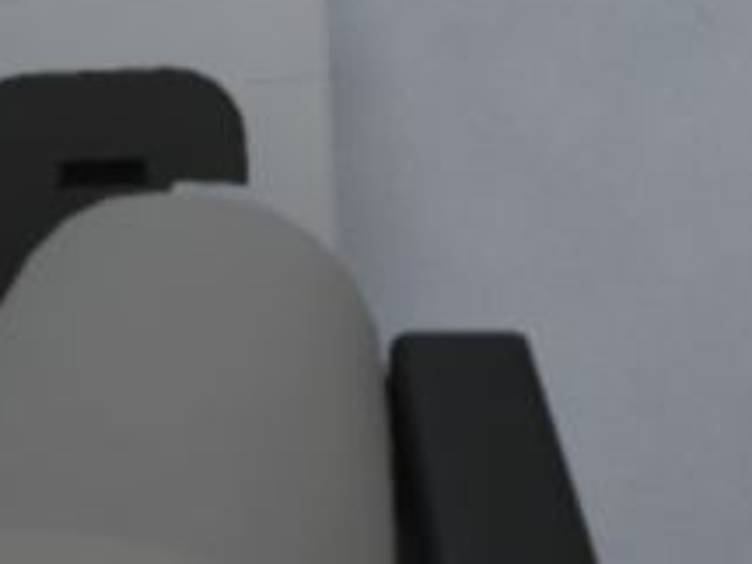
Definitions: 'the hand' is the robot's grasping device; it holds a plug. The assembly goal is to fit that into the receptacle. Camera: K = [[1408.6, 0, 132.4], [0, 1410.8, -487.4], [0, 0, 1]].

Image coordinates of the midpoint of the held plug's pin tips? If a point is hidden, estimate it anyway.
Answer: (216, 279)
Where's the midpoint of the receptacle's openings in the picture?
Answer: (106, 249)
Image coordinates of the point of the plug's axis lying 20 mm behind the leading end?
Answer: (185, 405)
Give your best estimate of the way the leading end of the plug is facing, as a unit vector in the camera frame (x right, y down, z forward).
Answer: [0.16, 0.13, 0.98]
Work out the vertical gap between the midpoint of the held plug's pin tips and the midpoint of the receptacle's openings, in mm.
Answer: 12
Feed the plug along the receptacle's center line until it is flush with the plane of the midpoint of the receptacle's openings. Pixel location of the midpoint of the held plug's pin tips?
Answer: (210, 201)
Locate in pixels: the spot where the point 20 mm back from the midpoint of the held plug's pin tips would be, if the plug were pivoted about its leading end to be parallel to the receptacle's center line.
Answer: (230, 455)
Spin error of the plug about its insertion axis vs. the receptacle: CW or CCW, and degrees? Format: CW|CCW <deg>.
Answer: CW 2
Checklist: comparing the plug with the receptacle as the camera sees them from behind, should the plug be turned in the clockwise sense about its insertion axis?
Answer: No
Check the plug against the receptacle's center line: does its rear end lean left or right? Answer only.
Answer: left
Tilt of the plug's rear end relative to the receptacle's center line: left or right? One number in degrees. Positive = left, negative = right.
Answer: 8
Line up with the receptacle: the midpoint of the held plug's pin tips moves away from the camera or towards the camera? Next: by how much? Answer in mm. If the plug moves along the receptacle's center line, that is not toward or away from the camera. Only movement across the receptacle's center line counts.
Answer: 4 mm away
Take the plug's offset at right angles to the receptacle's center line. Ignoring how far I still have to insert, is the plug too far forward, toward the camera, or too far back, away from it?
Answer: It's too far forward.
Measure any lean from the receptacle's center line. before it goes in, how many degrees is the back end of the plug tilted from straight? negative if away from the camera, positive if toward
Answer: +8°
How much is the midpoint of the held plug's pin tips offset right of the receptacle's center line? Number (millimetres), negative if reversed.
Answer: 9
